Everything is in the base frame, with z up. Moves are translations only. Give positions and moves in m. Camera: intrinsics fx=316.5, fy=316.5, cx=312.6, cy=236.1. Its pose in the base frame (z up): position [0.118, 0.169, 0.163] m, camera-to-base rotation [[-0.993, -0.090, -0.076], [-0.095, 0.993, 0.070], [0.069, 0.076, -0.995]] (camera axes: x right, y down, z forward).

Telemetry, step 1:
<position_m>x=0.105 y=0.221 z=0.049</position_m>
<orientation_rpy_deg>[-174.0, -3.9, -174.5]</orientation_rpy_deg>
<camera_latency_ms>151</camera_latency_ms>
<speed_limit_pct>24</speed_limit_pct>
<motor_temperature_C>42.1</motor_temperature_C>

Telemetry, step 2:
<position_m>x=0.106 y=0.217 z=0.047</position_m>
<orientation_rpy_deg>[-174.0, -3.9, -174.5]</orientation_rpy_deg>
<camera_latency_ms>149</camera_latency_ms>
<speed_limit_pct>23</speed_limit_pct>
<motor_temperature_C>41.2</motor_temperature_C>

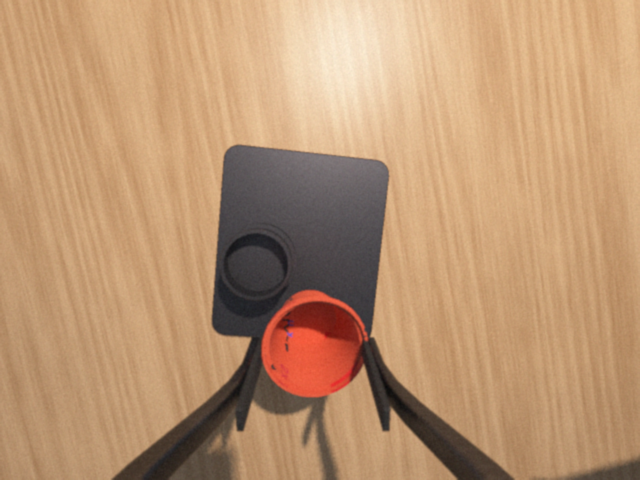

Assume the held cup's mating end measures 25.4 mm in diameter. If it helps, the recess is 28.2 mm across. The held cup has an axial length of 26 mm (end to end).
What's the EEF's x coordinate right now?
0.106 m
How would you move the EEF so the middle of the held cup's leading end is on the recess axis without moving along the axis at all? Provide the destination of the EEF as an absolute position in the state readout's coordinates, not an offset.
x=0.131 y=0.196 z=0.047
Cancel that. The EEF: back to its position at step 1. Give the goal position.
x=0.105 y=0.221 z=0.049
